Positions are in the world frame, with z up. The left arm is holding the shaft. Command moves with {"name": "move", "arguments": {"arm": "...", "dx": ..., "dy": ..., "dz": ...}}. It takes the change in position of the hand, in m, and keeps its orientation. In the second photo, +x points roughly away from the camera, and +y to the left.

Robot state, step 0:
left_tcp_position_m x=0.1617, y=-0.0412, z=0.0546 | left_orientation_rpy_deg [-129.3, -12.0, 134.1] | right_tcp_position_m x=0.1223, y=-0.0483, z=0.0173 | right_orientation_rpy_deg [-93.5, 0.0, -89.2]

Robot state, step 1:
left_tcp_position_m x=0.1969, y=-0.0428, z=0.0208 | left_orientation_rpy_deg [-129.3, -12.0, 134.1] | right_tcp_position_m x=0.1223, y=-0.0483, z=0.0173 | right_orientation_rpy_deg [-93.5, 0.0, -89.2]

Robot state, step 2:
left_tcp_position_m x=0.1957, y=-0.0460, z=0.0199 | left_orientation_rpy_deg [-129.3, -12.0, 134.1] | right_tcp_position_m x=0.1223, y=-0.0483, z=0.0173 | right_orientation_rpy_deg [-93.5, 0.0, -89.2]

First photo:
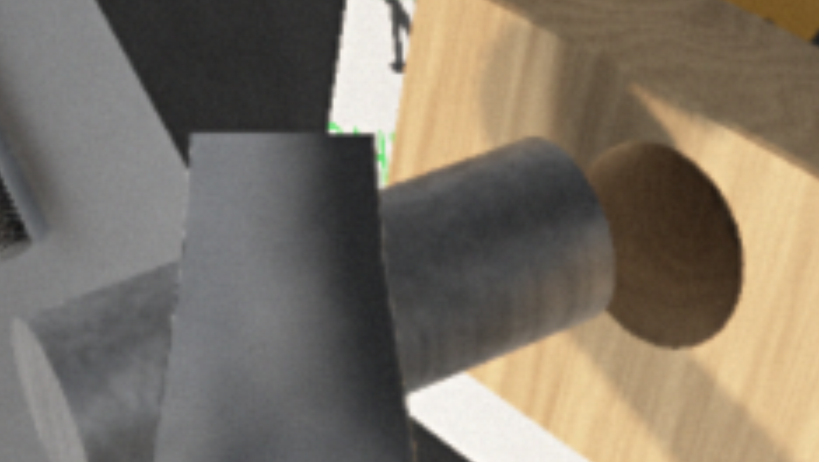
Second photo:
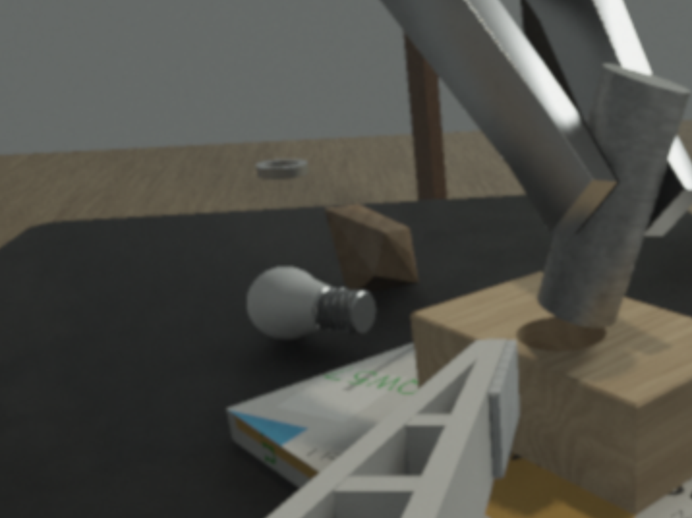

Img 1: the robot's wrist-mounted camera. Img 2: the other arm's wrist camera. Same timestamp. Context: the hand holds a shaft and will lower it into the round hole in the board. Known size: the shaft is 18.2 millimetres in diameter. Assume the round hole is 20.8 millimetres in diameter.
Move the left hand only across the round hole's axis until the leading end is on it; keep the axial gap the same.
{"name": "move", "arguments": {"arm": "left", "dx": 0.0049, "dy": 0.0040, "dz": 0.0000}}
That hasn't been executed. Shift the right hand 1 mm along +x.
{"name": "move", "arguments": {"arm": "right", "dx": 0.0010, "dy": 0.0000, "dz": 0.0000}}
